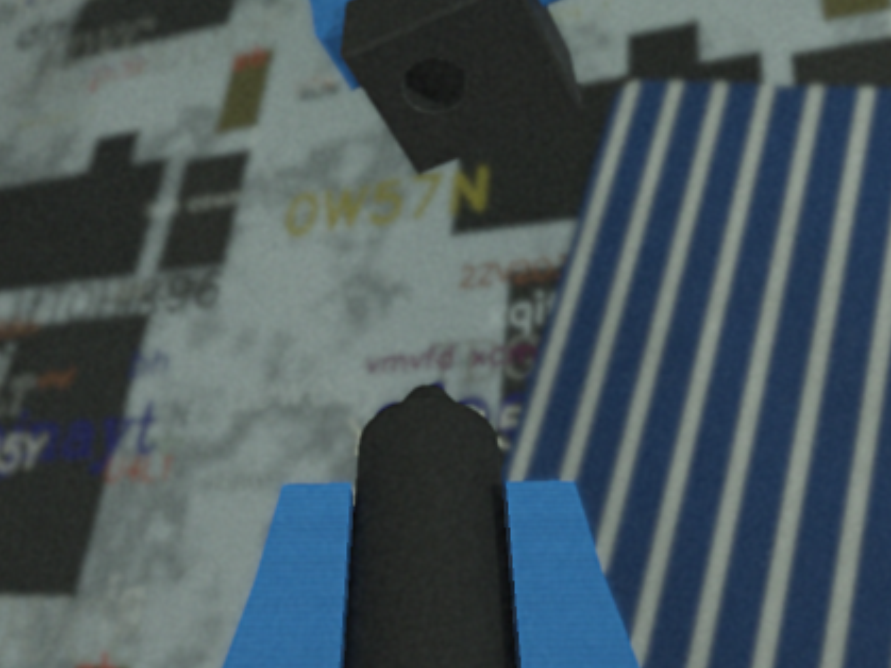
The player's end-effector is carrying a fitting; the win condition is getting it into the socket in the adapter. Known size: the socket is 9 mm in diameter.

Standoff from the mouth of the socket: 57.9 mm

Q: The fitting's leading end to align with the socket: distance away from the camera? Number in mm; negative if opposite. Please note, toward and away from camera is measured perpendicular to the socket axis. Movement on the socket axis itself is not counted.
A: 2.0

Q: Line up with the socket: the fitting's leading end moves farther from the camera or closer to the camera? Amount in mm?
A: Farther, 2.0 mm
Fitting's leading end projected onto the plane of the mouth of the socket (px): [424, 74]
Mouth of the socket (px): [434, 85]
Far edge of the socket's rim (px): [434, 112]
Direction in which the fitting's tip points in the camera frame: [0.00, -0.52, 0.85]
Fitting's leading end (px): [428, 398]

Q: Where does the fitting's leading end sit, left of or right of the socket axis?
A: Left

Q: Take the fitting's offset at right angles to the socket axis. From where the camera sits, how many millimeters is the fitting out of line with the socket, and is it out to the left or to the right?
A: 1.3 mm, to the left

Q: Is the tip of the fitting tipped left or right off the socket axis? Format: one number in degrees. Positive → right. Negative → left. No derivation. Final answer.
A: 0.1

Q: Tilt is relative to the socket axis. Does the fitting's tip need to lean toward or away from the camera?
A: It needs to lean toward the camera.

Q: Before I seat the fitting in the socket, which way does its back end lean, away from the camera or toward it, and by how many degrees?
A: Toward the camera, by 2.9 degrees.
